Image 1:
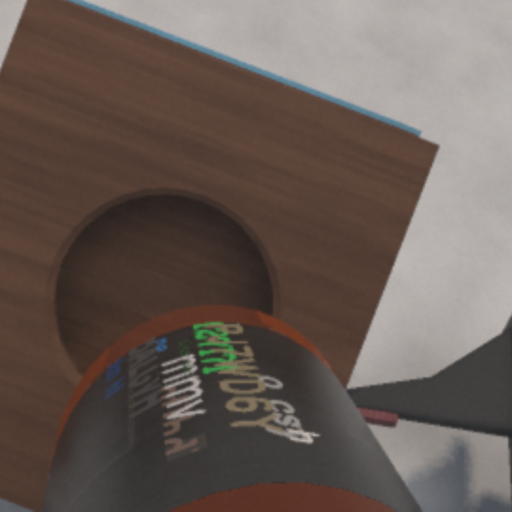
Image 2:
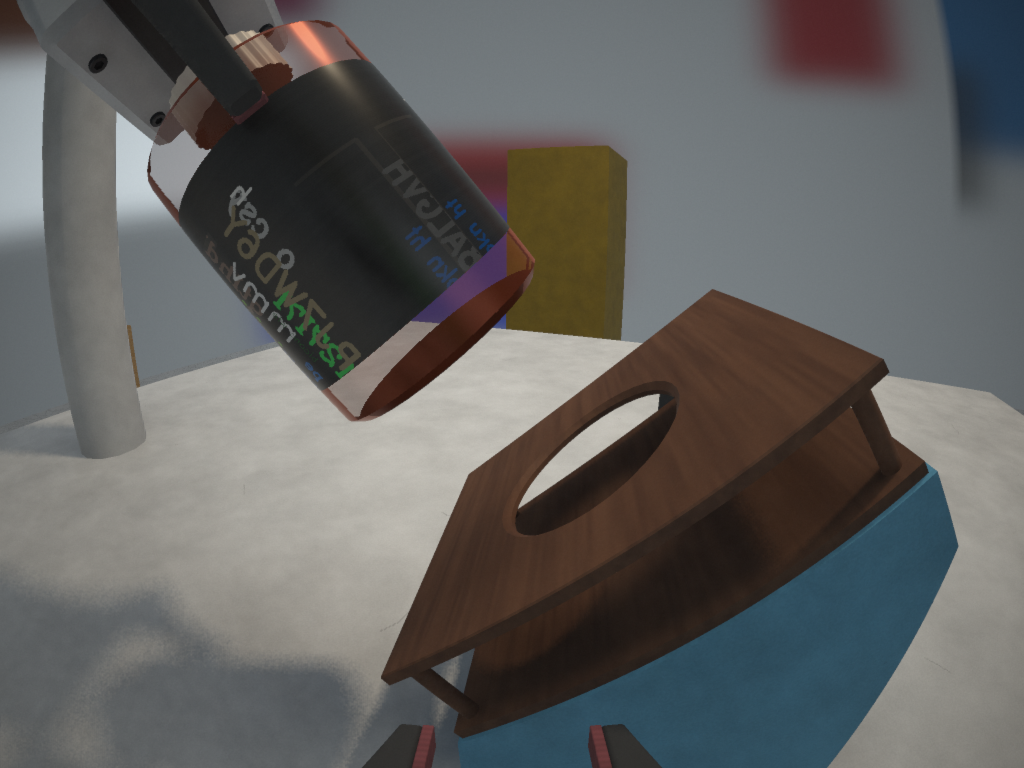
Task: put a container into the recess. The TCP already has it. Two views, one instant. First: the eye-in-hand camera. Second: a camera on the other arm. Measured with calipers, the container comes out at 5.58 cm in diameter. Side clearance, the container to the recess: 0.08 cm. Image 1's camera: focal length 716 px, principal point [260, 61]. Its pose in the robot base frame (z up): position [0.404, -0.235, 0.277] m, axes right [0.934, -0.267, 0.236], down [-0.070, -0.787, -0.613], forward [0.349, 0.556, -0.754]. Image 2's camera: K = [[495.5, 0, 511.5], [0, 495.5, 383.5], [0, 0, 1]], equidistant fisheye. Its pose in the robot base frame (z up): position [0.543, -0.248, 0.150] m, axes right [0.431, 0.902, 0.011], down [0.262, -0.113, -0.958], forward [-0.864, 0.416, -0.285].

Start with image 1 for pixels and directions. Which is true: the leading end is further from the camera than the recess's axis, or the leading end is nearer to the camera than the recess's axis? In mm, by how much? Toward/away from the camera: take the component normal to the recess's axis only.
Further, 6.1 mm
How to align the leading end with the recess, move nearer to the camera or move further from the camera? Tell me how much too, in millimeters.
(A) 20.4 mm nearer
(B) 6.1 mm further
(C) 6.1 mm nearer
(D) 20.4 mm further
C
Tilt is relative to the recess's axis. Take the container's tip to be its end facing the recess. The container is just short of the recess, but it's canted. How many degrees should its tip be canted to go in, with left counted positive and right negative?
-10°
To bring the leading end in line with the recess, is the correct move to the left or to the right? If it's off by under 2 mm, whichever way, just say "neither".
Left
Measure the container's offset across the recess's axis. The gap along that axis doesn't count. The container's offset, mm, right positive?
17.0 mm
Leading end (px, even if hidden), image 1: [206, 447]
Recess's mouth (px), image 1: [162, 306]
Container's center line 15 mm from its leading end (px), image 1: [215, 495]
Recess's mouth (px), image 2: [586, 453]
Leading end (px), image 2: [442, 341]
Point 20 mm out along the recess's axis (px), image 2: [541, 400]
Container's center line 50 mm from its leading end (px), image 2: [302, 176]
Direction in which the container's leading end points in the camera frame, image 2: [0.61, 0.72, 0.32]
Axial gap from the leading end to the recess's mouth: 48.7 mm
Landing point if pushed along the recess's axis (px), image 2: [574, 492]
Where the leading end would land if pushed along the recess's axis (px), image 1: [220, 345]
